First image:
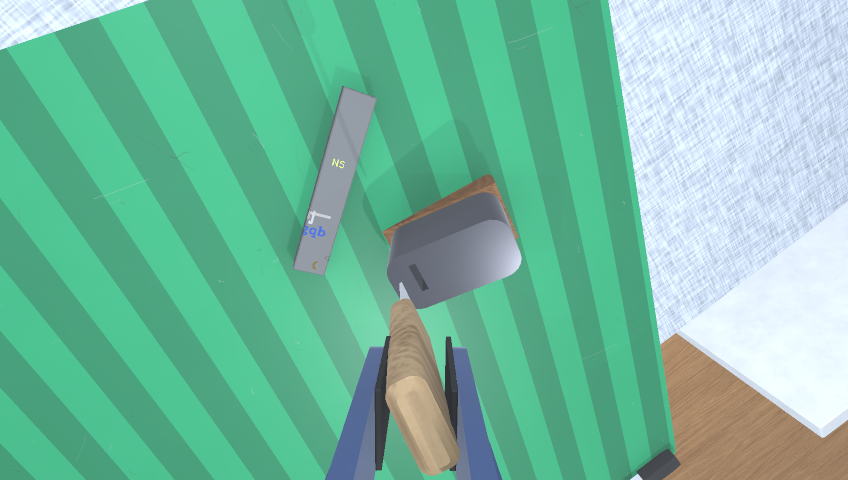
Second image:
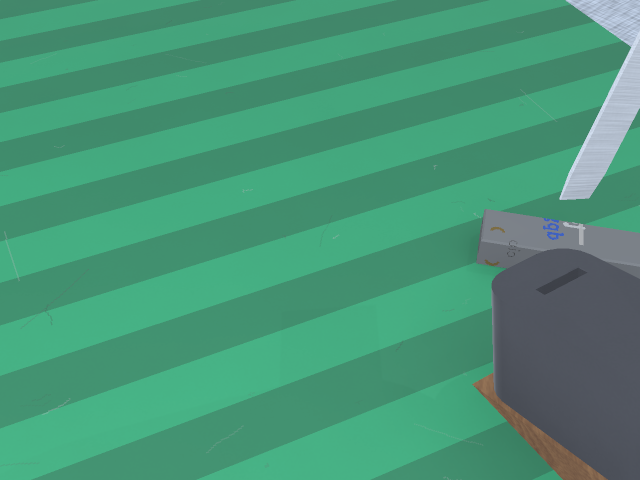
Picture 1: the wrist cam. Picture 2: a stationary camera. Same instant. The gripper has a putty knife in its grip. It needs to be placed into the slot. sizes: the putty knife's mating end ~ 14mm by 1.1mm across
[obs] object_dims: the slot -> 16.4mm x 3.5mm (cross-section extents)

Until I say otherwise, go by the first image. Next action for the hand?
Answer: Swing the putty knife's tail end 3° left and 23° away from the camera, pivoting on its tip. Move the putty knife 5 mm right and 5 mm away from the camera. Then push it straight in.
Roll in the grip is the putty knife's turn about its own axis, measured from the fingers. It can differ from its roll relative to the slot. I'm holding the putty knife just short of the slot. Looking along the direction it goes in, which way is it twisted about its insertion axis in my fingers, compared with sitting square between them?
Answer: Counterclockwise
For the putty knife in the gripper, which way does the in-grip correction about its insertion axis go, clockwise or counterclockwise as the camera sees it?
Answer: clockwise
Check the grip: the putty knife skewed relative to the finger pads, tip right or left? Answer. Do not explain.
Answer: Left
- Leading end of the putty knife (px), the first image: [406, 293]
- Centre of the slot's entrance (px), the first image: [418, 277]
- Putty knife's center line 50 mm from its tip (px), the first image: [409, 318]
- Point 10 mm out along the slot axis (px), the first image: [418, 288]
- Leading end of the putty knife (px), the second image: [574, 198]
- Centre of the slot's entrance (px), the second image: [561, 280]
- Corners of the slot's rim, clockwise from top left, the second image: [535, 288], [578, 266], [587, 271], [544, 294]
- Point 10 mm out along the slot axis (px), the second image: [562, 249]
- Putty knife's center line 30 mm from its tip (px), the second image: [625, 99]
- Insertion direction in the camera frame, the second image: [0.12, 0.86, 0.50]
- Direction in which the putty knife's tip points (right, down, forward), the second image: [-0.28, 0.82, 0.50]
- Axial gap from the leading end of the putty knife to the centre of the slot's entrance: 22 mm
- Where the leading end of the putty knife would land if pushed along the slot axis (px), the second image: [572, 267]
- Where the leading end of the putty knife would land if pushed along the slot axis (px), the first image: [408, 269]
